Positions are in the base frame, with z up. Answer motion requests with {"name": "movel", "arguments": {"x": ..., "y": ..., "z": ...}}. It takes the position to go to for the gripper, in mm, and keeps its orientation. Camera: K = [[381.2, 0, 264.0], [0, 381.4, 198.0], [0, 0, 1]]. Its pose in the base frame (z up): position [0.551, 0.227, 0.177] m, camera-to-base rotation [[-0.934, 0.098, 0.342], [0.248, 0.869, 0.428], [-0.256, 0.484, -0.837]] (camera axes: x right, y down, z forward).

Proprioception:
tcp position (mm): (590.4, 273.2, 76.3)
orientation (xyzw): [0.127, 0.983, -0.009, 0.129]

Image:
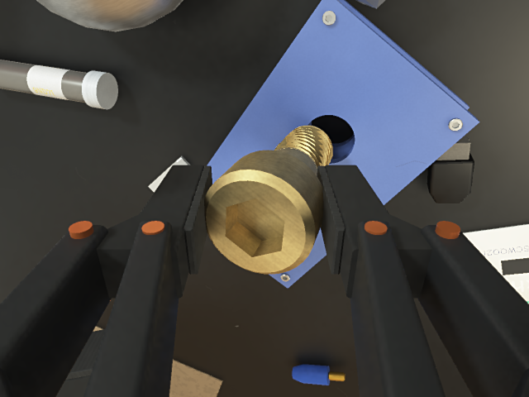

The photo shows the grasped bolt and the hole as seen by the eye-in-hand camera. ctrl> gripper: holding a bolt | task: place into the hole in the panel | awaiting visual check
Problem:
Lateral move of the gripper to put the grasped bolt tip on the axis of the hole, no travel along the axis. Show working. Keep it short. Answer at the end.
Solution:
Now at (590.4, 273.2, 76.3)
Move by (-7.6, -0.9, 0.0)
x: 590.4 - 7.6 = 582.8
y: 273.2 - 0.9 = 272.3
z: 76.3 + 0.0 = 76.3
Answer: {"name": "movel", "arguments": {"x": 582.8, "y": 272.3, "z": 76.3}}
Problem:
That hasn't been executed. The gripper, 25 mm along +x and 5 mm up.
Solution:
{"name": "movel", "arguments": {"x": 615.4, "y": 273.2, "z": 81.3}}
